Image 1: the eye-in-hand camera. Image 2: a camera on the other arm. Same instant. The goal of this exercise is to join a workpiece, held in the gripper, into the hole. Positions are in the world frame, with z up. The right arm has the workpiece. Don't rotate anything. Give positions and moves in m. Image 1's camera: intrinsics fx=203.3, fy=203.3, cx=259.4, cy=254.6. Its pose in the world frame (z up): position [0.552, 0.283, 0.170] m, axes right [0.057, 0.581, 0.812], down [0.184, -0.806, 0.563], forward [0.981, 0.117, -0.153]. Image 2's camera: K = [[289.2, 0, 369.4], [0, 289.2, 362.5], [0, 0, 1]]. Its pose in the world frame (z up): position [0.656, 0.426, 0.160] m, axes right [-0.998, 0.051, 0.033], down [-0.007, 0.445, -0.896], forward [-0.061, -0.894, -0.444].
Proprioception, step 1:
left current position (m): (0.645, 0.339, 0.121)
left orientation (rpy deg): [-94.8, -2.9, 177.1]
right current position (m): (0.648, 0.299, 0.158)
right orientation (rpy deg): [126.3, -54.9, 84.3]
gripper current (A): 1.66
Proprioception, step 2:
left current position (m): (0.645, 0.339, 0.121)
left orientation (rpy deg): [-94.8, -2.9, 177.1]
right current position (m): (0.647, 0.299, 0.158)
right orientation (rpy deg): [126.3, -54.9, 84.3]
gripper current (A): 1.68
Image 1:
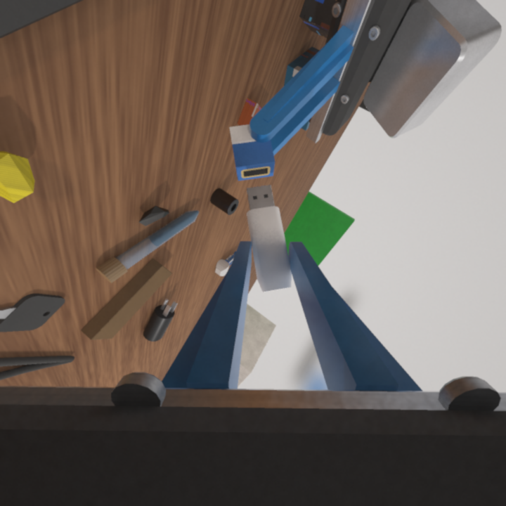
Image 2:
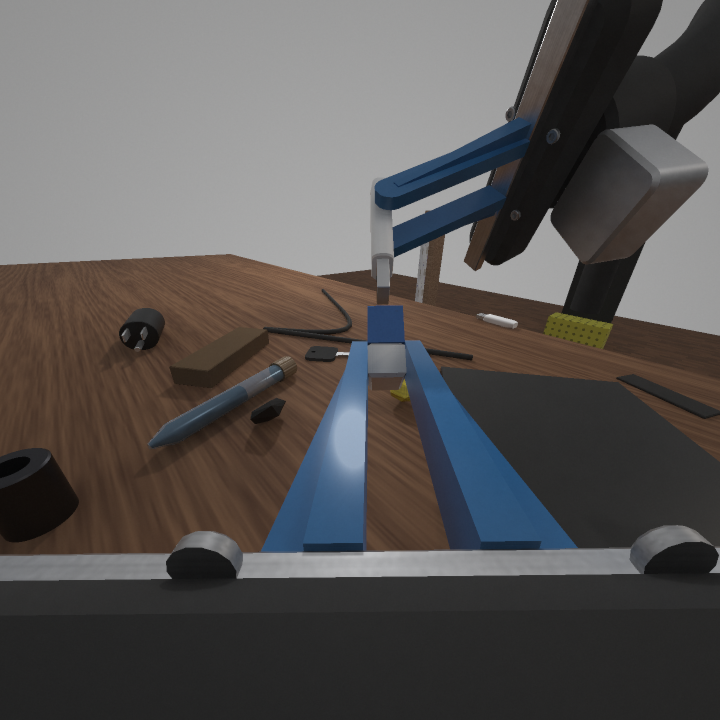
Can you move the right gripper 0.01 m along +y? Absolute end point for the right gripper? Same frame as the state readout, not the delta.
(0.647, 0.309, 0.158)
